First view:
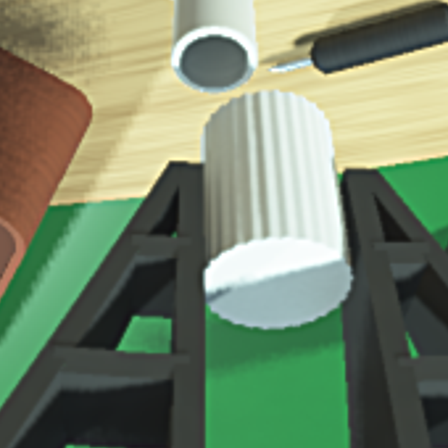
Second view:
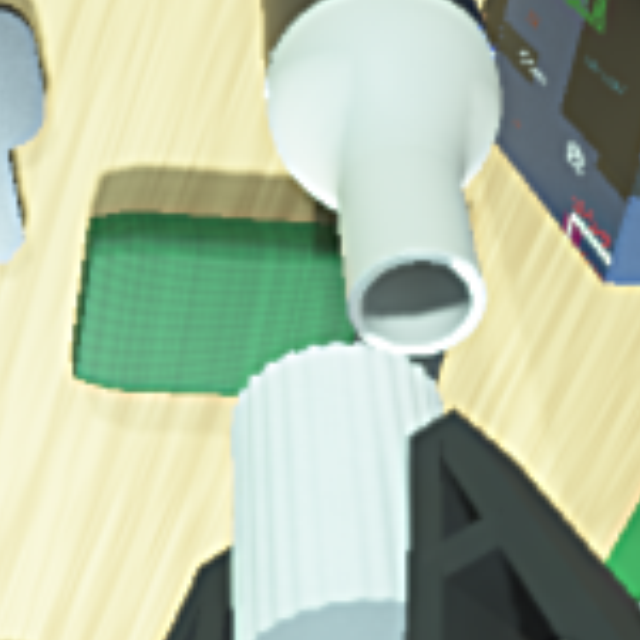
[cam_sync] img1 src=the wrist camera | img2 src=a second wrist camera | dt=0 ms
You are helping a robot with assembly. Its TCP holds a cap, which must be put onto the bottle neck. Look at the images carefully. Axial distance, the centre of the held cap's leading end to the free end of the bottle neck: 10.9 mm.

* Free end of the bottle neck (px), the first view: [214, 62]
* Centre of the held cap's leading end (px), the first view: [265, 139]
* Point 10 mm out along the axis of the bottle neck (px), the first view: [215, 113]
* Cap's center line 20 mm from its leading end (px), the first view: [274, 263]
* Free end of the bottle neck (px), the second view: [417, 305]
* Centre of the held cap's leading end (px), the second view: [337, 420]
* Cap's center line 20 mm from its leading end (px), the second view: [356, 632]
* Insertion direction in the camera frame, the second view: [0.03, -0.55, 0.83]
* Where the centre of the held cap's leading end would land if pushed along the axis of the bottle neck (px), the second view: [330, 326]
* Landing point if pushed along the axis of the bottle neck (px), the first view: [261, 82]

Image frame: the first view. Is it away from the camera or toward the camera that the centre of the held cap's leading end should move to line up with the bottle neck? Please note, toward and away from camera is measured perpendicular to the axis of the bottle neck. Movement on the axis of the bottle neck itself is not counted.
Toward

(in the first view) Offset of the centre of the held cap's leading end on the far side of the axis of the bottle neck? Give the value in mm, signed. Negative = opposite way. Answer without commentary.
4

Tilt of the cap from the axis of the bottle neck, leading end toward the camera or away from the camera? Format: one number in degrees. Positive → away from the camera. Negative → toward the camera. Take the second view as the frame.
-1
